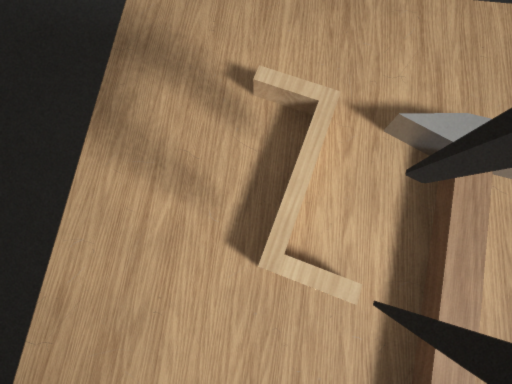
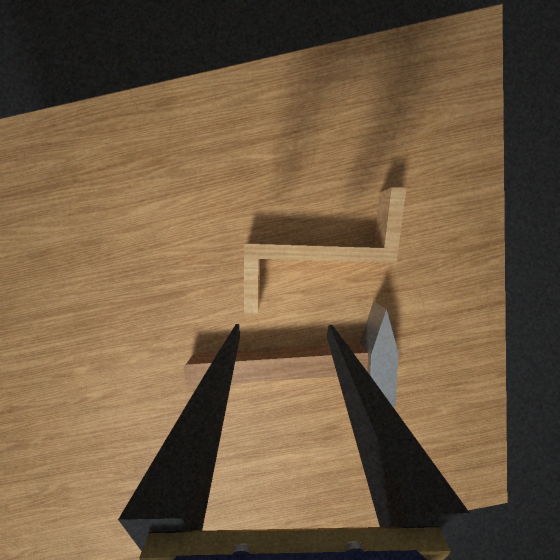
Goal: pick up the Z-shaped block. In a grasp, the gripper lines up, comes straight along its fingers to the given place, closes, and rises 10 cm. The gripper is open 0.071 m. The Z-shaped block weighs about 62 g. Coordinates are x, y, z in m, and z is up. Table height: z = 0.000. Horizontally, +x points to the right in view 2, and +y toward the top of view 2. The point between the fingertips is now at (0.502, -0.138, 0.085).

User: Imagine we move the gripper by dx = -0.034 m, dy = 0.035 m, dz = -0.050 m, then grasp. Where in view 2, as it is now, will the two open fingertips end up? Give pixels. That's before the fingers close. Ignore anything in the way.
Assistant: (212, 276) and (283, 276)

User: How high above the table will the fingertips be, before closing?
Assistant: 0.035 m

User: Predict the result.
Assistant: The fingers miss it, and close on air.

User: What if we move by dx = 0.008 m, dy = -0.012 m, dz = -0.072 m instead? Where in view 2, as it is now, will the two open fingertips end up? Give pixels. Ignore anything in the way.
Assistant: (257, 313) and (318, 313)

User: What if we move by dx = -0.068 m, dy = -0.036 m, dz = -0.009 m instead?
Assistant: (163, 365) and (245, 365)
